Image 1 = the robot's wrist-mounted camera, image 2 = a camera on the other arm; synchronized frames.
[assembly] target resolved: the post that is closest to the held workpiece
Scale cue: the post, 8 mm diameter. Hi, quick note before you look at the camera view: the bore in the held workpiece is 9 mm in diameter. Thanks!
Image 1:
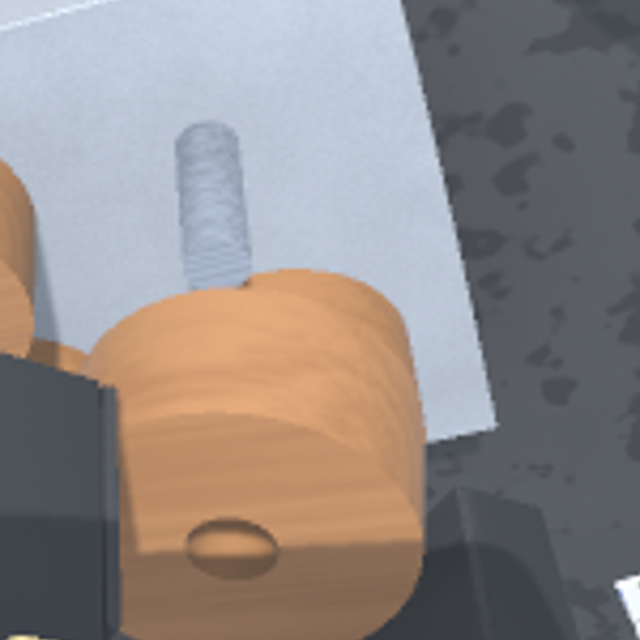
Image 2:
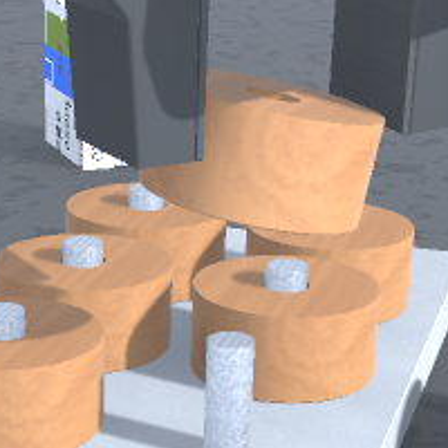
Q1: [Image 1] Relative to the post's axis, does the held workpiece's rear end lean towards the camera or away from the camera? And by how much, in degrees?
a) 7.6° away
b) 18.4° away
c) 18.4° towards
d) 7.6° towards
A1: d
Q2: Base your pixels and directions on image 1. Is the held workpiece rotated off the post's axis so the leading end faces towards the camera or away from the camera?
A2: away
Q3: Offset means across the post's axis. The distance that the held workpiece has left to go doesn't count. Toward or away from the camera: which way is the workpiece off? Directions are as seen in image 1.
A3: Toward the camera
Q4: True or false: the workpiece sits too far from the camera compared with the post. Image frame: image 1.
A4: False
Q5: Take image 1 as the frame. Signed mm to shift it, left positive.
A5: 1.8 mm
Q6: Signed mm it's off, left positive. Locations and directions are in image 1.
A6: -1.8 mm
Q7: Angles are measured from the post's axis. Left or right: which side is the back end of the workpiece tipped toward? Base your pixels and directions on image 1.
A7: Left
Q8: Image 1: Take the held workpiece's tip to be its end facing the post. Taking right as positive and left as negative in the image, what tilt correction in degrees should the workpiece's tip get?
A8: -8.3°
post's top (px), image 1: [217, 268]
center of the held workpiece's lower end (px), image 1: [247, 422]
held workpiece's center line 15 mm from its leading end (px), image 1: [234, 531]
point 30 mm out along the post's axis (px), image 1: [234, 478]
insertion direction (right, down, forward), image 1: [-0.01, -0.73, 0.69]
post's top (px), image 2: [230, 339]
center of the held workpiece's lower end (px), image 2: [247, 201]
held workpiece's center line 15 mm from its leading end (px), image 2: [268, 109]
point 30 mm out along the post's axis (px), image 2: [237, 166]
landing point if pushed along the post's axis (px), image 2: [241, 346]
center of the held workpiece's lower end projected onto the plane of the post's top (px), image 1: [231, 249]
